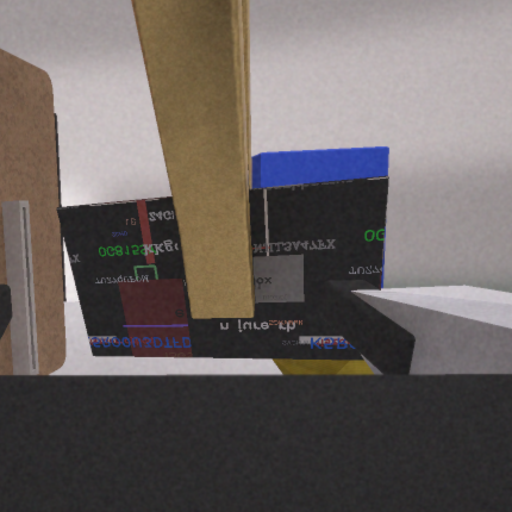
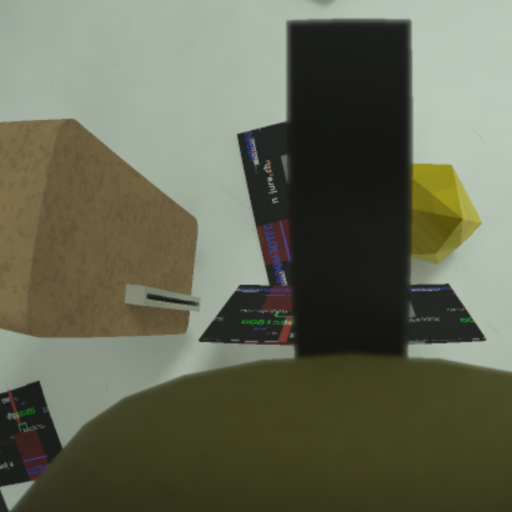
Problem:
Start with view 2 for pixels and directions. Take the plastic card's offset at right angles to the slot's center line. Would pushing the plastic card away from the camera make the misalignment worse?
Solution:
No
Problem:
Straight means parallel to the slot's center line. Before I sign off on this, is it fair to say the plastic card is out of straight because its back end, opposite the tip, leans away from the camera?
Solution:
No
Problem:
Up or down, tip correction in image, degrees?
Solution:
Up 4°
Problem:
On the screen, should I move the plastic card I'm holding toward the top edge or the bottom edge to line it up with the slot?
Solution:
top
